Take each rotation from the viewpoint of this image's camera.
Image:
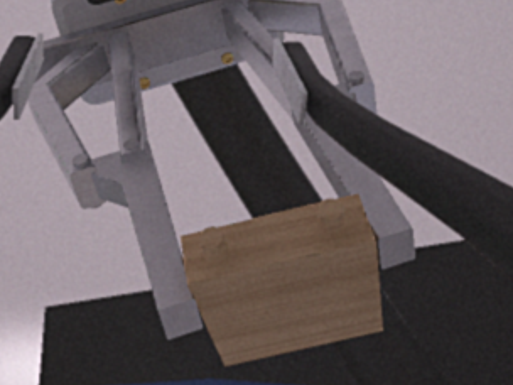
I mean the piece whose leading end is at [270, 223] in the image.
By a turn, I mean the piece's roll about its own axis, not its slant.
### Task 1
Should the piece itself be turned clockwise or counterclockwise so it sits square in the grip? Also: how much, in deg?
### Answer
7.3 deg counterclockwise
